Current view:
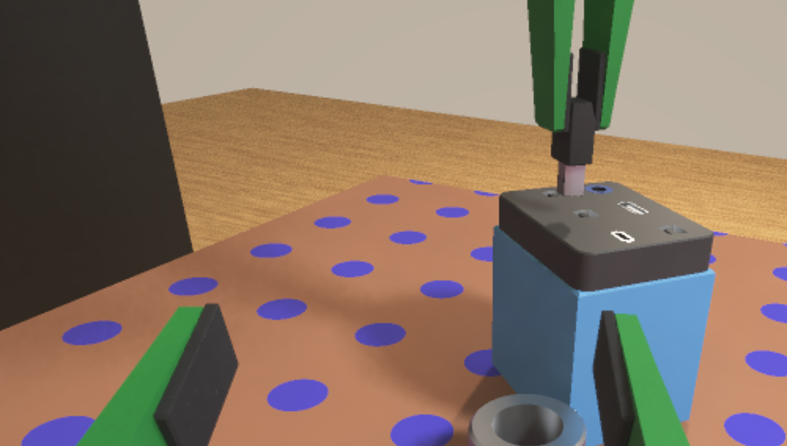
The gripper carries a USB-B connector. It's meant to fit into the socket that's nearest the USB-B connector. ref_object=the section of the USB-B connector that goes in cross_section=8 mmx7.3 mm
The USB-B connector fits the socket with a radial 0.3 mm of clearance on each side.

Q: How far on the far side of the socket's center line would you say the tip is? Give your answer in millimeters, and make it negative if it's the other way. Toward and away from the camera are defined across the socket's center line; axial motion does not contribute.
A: -1.4
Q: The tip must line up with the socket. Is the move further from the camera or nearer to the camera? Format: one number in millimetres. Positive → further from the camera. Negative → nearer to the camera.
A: +1.4
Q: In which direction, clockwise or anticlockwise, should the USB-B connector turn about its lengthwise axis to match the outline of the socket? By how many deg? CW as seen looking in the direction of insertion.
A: Hard to tell from this view: somewhere between 28° clockwise and 6° anticlockwise. I'd look again from closer, or from another side.
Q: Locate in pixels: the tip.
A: [569, 193]
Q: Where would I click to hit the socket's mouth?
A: [585, 213]
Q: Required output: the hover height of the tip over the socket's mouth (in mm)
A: 7.4
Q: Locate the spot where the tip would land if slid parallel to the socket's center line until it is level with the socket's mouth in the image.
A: [567, 213]
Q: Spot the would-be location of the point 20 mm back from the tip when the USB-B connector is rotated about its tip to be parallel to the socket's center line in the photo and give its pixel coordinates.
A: [572, 137]
